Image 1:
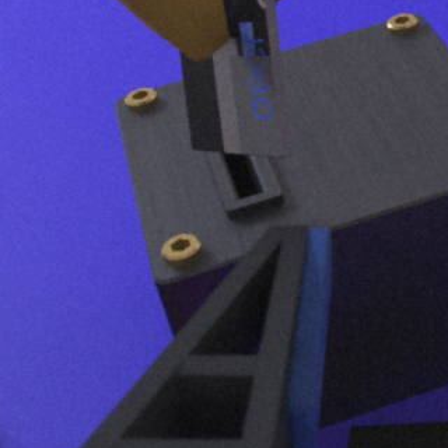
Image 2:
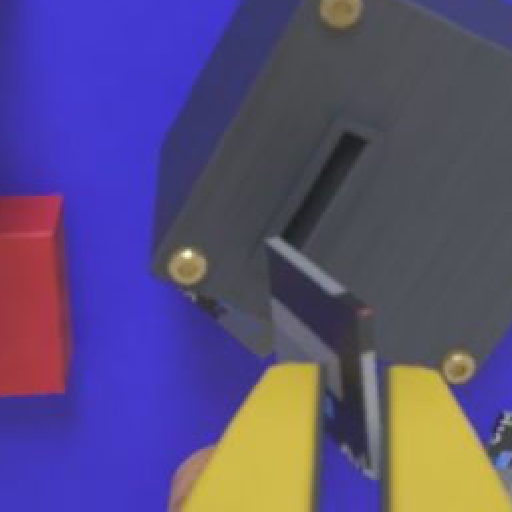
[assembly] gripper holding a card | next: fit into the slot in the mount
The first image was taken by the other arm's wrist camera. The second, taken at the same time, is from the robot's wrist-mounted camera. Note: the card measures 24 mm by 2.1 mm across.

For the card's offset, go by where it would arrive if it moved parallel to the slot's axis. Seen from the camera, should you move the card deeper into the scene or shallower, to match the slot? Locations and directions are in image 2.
Shallower
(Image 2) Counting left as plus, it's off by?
9.1 mm
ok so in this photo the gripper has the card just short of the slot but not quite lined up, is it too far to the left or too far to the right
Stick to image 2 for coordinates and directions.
too far to the left
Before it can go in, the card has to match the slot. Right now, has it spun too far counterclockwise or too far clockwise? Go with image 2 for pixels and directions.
counterclockwise
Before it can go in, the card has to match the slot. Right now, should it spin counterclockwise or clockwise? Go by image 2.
clockwise
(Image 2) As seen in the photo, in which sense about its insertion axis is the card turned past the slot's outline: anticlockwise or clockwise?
anticlockwise
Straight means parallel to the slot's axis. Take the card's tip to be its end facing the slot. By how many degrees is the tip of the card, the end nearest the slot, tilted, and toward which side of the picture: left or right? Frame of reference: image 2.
20.5° to the left
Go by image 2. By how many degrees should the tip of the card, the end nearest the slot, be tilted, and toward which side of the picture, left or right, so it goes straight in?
20.5° to the right
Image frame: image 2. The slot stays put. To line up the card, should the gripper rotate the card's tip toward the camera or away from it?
Rotate the tip 13.1° toward the camera.
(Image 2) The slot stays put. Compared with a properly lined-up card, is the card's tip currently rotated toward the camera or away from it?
The tip is rotated 13.1° away from the camera.
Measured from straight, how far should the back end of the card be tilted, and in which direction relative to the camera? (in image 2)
13.1°, away from the camera
